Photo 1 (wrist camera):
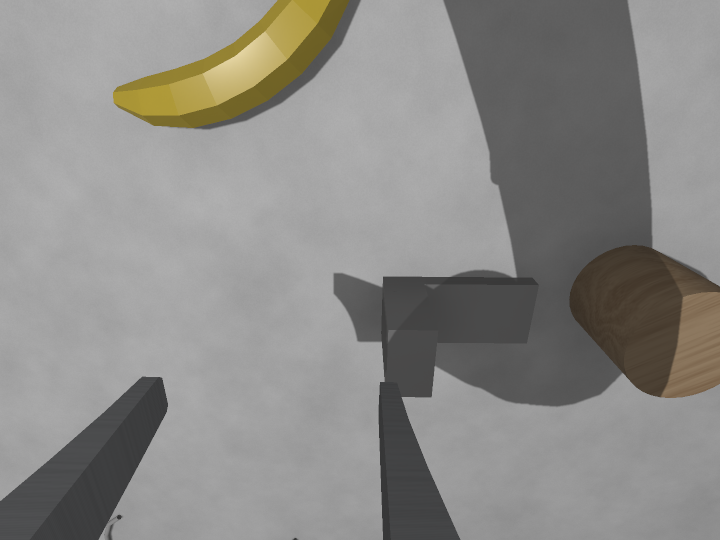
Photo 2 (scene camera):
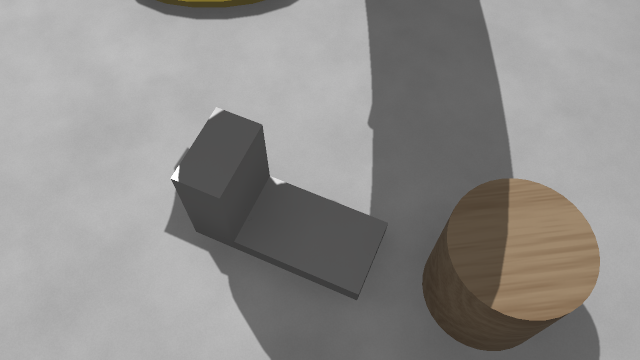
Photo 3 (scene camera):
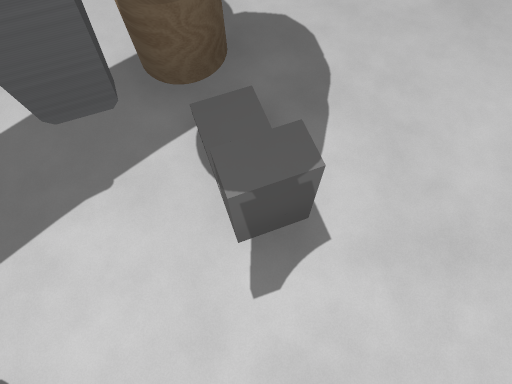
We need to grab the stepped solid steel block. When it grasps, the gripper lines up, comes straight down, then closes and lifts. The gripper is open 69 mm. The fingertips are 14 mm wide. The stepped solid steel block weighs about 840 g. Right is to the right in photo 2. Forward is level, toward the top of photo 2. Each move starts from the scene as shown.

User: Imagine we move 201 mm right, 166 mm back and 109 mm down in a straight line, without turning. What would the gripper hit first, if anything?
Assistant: The cylinder

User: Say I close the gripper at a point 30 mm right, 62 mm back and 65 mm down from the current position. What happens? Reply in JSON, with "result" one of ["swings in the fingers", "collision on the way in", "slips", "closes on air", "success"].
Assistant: {"result": "closes on air"}

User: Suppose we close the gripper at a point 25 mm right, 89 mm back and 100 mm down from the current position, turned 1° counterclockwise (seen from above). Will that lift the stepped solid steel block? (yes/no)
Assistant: yes

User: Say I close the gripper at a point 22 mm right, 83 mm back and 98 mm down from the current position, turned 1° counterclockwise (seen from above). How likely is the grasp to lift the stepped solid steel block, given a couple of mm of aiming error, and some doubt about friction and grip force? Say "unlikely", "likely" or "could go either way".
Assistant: likely

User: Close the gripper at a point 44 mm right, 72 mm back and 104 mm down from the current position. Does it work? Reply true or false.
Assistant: true

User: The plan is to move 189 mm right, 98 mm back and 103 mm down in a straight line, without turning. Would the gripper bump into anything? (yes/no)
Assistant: yes

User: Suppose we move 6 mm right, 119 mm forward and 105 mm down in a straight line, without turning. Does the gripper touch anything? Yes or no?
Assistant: No

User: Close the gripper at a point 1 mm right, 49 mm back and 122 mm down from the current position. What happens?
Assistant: A finger hits the stepped solid steel block on the way in.

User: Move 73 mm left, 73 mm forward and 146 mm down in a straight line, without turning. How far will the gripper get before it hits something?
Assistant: About 172 mm

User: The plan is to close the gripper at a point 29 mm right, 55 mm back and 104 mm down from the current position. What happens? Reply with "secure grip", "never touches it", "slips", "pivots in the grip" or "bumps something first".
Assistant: secure grip
